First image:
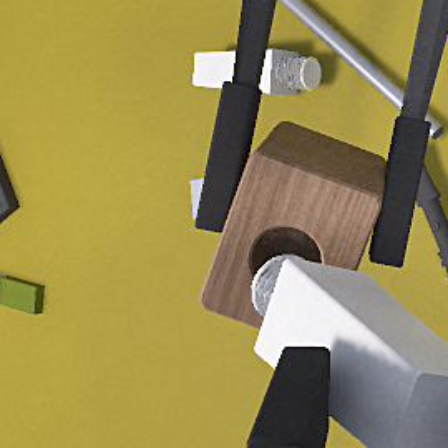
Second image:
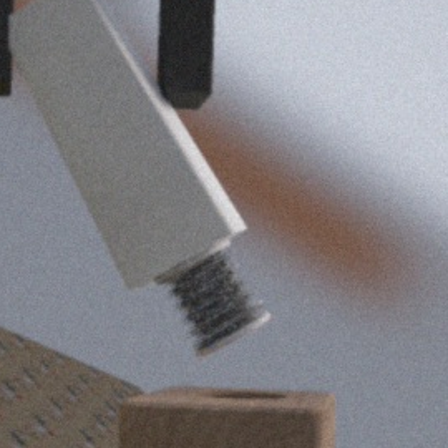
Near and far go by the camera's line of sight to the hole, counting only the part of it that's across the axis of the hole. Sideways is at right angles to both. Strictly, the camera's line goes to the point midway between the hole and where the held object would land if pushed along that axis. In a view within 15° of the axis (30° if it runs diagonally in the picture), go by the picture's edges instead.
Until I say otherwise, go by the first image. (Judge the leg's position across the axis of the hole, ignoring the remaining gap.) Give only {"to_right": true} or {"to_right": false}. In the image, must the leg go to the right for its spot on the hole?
{"to_right": false}
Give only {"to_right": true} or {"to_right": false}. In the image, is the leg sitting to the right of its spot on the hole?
{"to_right": true}
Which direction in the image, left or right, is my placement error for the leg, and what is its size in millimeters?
Right, 1.5 mm
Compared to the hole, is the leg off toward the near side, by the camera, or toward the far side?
Toward the far side, 2.2 mm.
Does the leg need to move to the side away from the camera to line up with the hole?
No
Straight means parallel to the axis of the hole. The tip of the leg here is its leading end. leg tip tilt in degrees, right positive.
-29
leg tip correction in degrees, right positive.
29
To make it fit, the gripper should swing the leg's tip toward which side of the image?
Right
